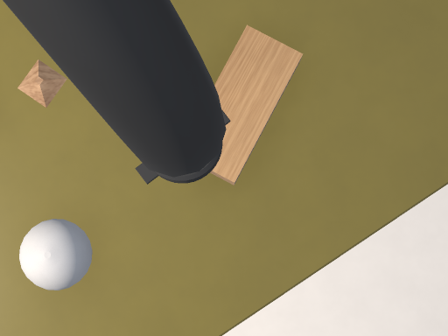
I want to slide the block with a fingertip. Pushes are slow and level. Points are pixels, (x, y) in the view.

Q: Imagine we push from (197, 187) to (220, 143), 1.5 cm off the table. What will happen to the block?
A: It slides along with almost no turn.
